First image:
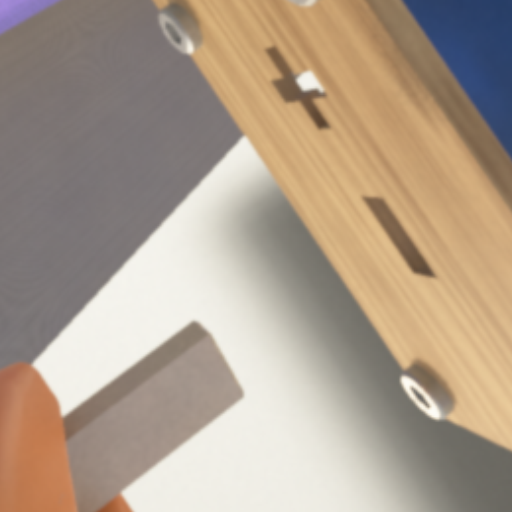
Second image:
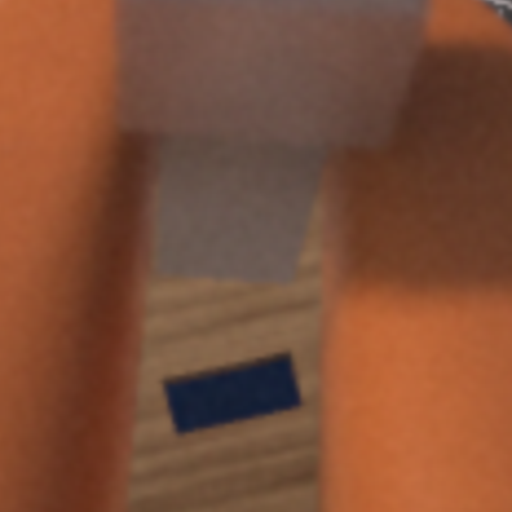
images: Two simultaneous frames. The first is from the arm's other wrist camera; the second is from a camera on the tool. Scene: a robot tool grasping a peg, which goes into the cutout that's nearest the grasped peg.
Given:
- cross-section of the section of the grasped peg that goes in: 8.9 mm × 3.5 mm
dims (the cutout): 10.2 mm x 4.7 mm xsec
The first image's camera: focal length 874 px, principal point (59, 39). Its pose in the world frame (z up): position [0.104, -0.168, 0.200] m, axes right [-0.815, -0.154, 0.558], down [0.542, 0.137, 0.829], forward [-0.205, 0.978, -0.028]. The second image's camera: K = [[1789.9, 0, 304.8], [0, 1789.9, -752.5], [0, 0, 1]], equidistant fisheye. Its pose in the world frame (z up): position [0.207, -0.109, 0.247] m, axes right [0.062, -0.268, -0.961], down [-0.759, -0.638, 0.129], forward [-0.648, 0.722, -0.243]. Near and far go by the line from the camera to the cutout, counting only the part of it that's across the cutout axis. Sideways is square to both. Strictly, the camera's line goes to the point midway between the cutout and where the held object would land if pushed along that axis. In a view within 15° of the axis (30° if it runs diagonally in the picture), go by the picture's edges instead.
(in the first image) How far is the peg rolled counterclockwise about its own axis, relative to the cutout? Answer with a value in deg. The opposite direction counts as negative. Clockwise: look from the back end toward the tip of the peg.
-18
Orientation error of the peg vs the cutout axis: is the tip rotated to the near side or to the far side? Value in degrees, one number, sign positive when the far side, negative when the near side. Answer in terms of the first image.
0
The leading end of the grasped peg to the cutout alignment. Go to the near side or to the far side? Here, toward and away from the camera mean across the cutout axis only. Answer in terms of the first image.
Near side
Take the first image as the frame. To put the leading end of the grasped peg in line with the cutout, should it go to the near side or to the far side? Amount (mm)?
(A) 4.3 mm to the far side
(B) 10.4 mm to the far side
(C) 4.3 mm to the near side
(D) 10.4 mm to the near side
C
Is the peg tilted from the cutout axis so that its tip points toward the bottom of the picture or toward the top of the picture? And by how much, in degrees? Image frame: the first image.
1° down
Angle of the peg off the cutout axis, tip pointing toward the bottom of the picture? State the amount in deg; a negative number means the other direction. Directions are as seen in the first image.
1
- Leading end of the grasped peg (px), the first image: (221, 356)
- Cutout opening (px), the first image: (398, 236)
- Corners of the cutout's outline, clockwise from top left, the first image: (360, 196), (382, 197), (438, 279), (413, 273)
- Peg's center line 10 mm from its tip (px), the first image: (146, 413)
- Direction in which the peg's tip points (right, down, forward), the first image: [0.83, -0.53, 0.20]
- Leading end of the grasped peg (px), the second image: (225, 257)
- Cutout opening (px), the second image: (234, 392)
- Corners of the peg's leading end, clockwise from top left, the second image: (159, 228), (294, 238), (292, 286), (155, 276)
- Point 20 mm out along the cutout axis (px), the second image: (242, 329)
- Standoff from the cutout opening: 22.4 mm
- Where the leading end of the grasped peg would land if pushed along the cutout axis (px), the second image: (218, 338)
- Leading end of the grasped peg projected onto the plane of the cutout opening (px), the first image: (376, 233)
